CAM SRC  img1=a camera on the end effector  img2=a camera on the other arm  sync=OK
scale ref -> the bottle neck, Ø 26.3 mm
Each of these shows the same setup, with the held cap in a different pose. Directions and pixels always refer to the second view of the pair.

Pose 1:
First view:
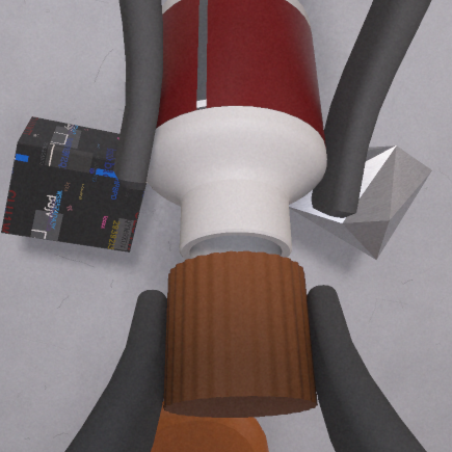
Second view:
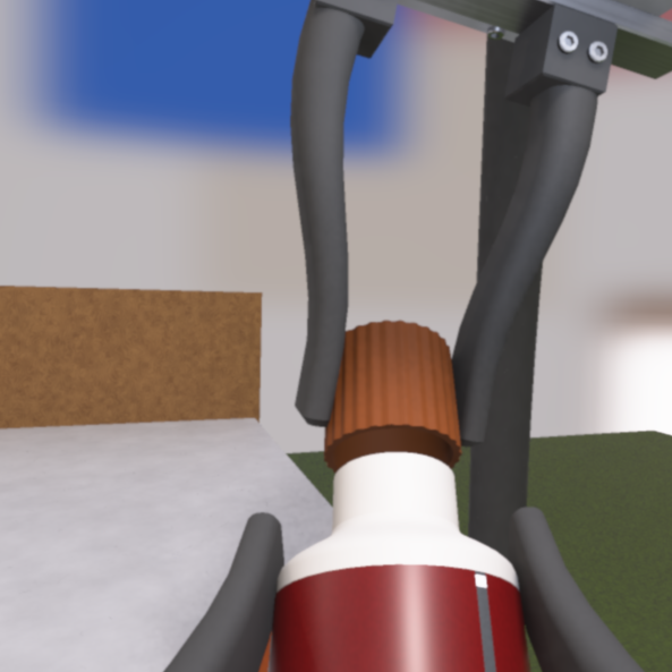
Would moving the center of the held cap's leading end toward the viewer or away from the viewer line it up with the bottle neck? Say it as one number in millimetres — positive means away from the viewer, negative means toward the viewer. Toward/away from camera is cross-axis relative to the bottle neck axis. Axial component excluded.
-0.3

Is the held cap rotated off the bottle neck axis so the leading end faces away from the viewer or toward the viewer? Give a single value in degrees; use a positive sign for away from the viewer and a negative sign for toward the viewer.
0

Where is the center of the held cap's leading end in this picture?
(392, 457)

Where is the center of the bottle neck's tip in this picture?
(394, 478)

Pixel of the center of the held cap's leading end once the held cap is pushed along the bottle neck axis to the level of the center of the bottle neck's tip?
(393, 479)

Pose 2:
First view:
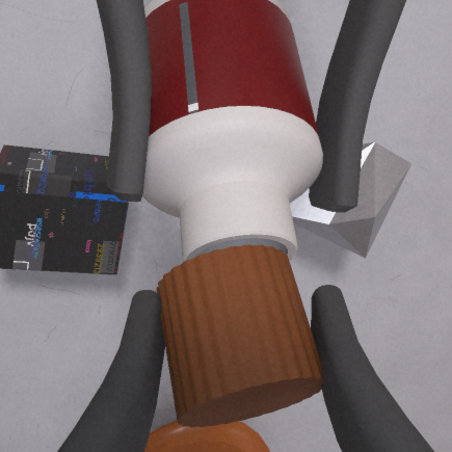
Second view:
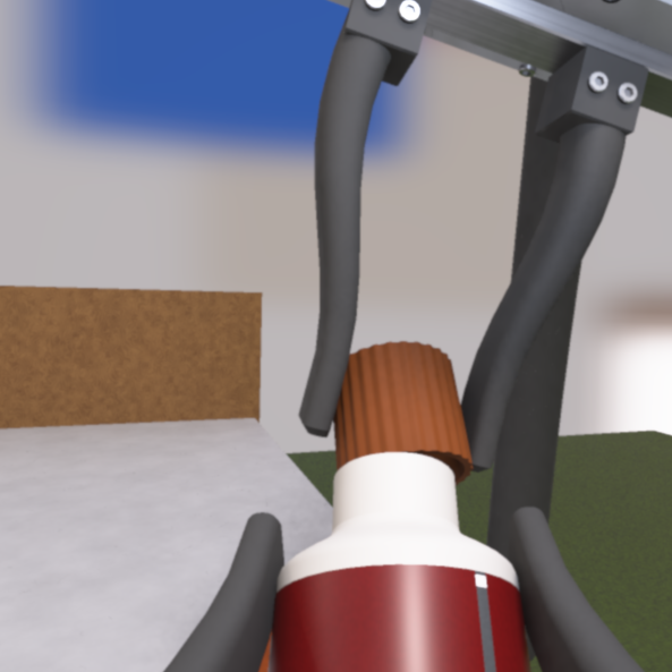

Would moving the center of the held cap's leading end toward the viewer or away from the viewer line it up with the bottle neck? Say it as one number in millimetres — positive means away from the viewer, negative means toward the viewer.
-5.2

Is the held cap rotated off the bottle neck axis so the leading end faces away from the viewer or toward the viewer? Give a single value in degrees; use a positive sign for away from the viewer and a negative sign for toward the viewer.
4

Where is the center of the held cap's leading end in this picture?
(405, 477)

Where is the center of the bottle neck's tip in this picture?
(394, 478)

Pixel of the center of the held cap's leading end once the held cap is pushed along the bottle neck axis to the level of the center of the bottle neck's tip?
(406, 487)

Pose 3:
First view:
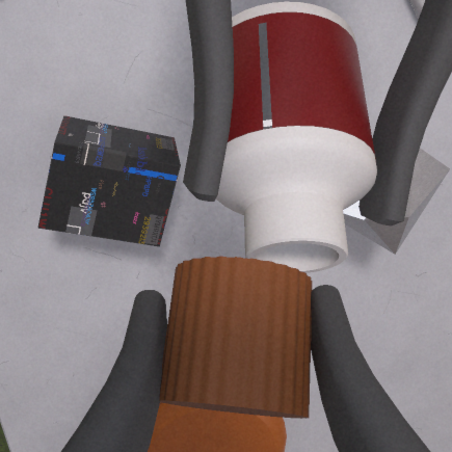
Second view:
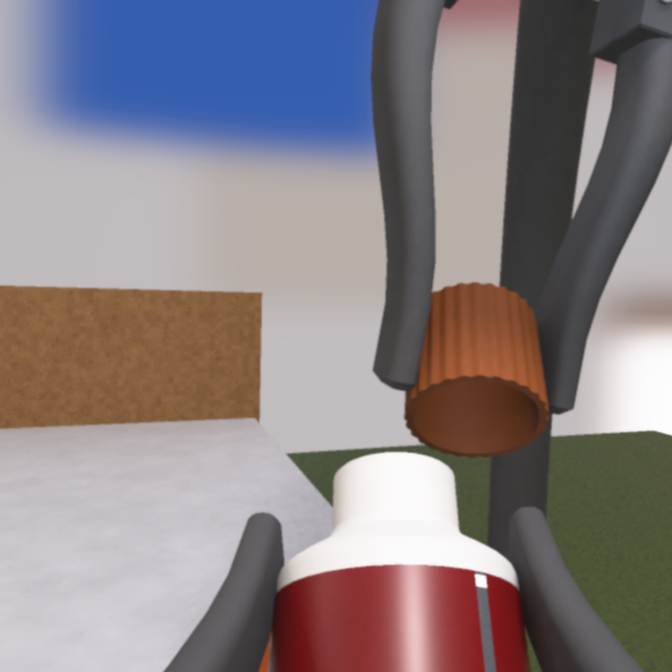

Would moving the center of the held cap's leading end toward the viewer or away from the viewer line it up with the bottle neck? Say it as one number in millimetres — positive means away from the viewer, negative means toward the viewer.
7.8

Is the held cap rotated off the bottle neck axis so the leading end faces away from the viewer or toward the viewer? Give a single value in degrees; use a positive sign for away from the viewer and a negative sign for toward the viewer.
-6

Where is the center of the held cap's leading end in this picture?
(475, 419)

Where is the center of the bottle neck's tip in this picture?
(394, 478)

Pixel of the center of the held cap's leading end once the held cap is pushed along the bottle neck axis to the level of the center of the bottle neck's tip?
(480, 458)

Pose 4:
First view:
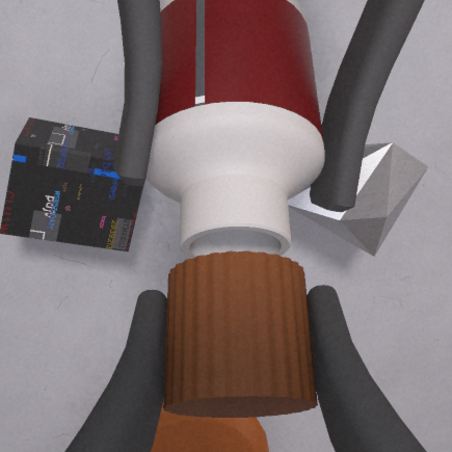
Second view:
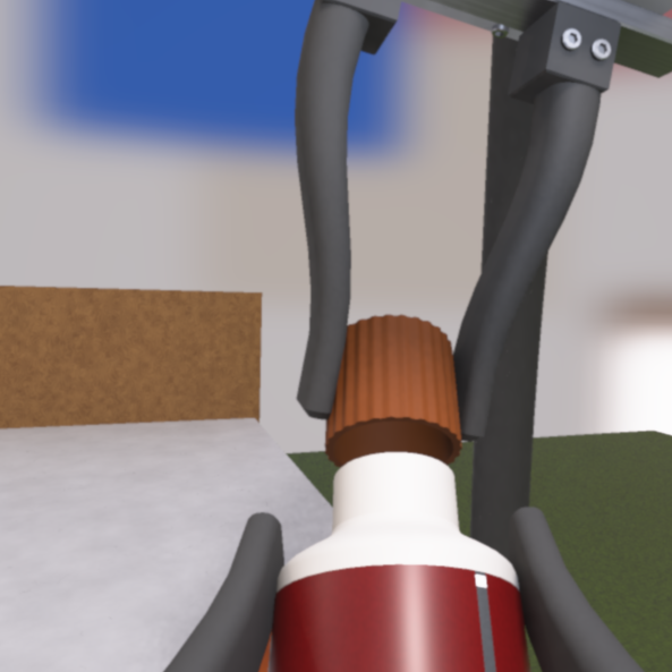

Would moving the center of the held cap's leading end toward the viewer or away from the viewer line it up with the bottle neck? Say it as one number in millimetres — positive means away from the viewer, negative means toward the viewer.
0.0

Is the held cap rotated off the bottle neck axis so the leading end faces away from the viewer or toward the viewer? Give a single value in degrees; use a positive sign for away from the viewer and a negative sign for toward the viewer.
0

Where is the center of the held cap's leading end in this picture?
(393, 450)

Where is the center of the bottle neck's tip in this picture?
(394, 478)

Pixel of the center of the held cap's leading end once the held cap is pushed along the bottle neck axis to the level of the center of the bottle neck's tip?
(394, 478)

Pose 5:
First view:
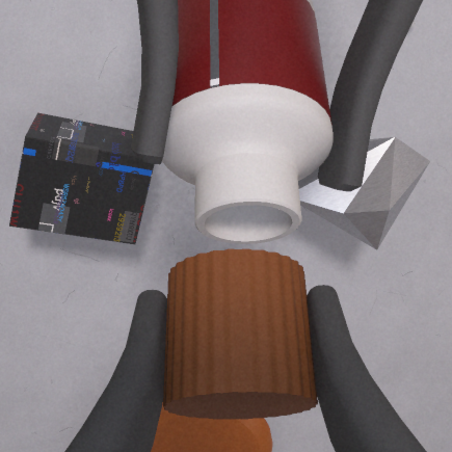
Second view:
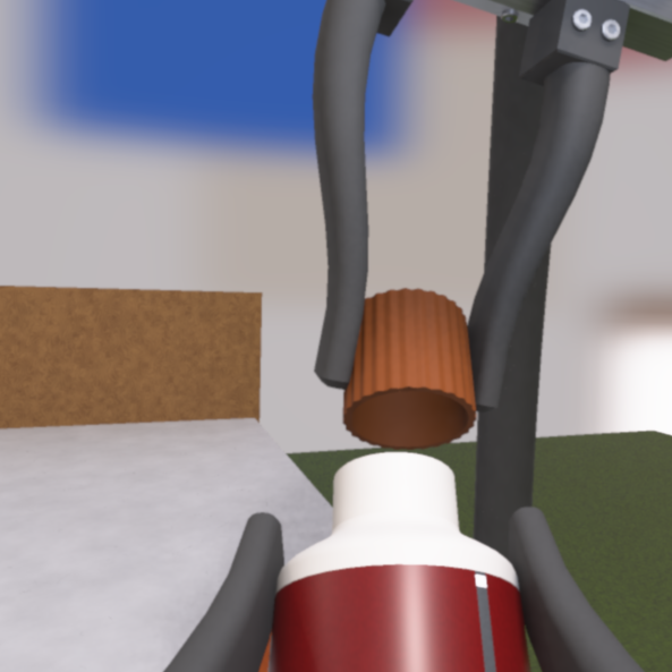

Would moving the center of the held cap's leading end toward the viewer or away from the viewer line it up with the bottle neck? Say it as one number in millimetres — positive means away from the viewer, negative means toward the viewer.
1.0

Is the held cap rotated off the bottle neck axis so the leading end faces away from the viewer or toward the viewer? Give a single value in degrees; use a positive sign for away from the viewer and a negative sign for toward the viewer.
1

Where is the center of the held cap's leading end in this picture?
(409, 421)

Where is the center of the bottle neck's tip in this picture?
(394, 478)

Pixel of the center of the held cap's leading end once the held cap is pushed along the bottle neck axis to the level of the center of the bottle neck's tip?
(411, 476)
